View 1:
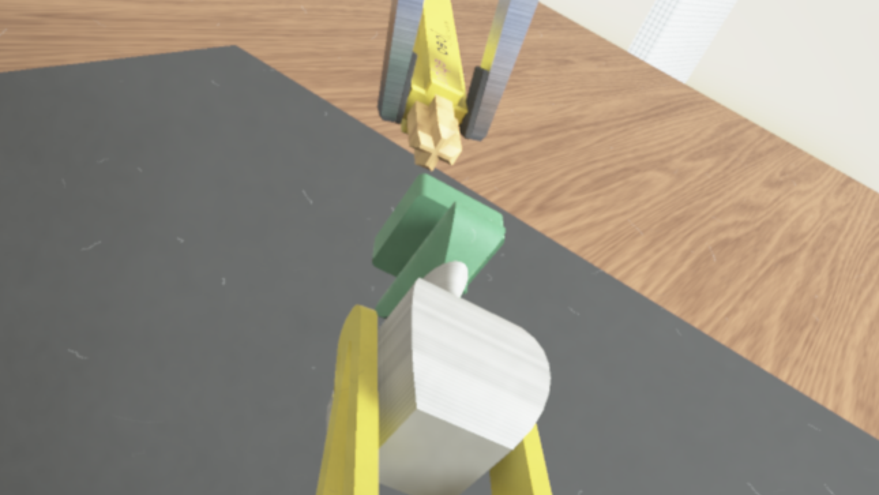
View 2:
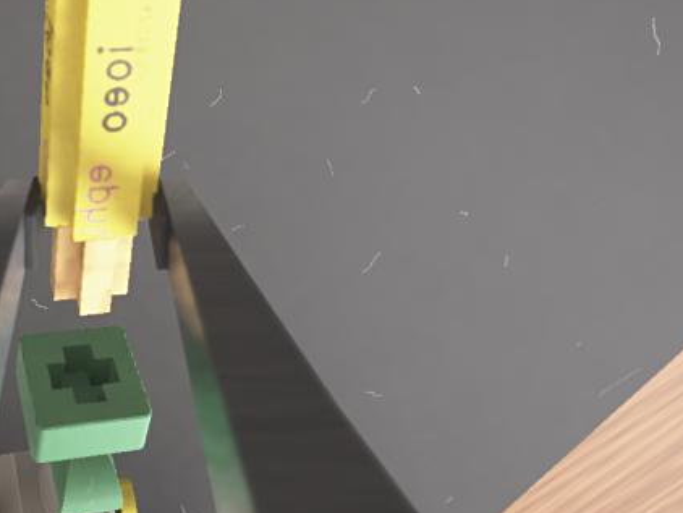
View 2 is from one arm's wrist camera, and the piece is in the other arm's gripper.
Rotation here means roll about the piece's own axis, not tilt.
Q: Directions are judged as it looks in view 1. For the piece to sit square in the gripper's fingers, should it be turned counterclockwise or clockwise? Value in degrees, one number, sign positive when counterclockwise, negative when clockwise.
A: +3
